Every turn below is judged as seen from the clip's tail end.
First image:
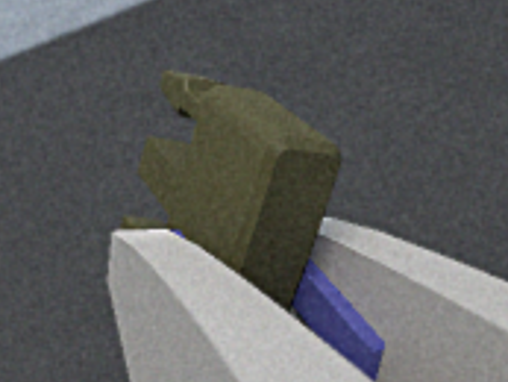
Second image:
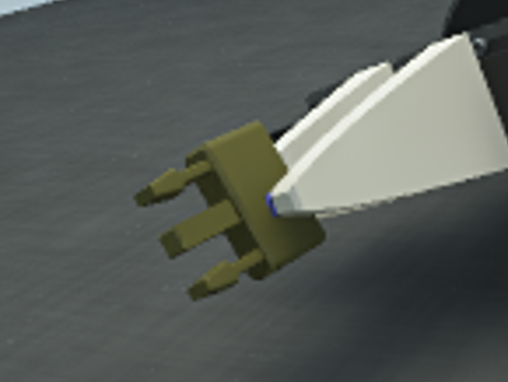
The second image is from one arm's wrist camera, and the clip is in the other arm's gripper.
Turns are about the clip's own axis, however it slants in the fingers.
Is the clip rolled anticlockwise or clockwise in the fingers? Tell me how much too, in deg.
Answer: clockwise, 11°
